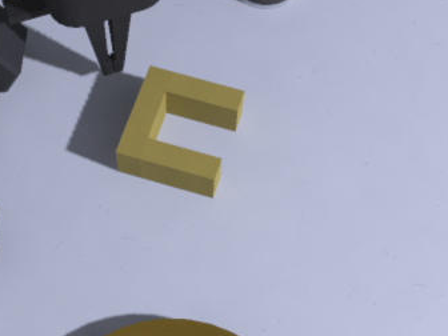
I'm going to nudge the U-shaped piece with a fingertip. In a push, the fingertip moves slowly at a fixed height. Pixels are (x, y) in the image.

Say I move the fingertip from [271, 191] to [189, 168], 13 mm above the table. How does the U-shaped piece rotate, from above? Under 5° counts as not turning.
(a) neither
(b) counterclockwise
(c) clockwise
c

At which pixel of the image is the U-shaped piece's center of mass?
[173, 129]

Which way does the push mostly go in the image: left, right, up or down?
left
